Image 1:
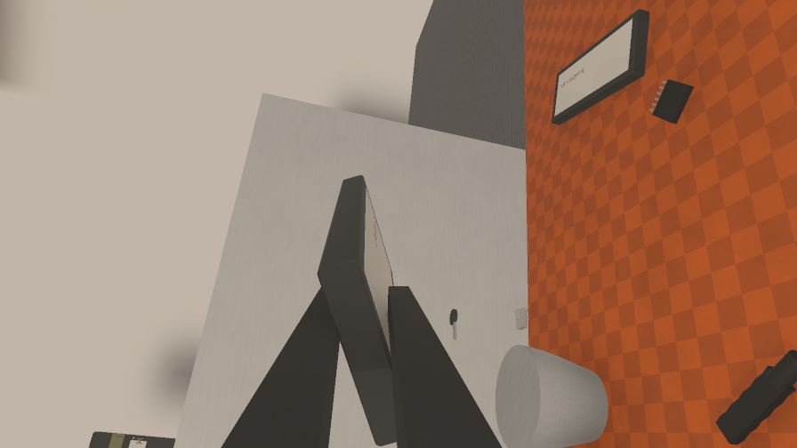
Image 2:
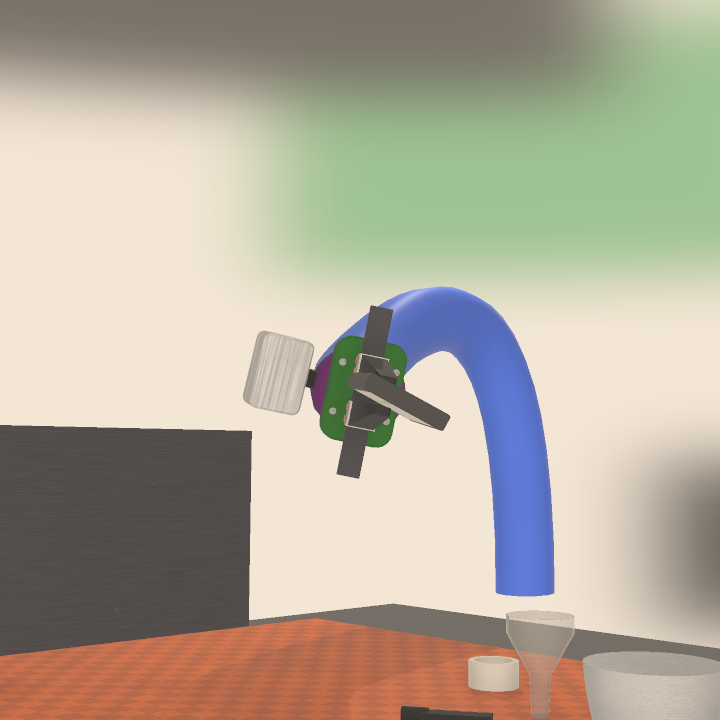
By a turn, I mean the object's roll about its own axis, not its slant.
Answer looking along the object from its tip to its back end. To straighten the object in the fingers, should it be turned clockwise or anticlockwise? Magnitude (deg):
17° anticlockwise

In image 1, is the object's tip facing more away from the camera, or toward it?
Away

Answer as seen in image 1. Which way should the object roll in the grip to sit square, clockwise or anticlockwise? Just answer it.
Clockwise

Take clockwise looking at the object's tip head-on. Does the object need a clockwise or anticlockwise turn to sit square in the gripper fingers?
Anticlockwise
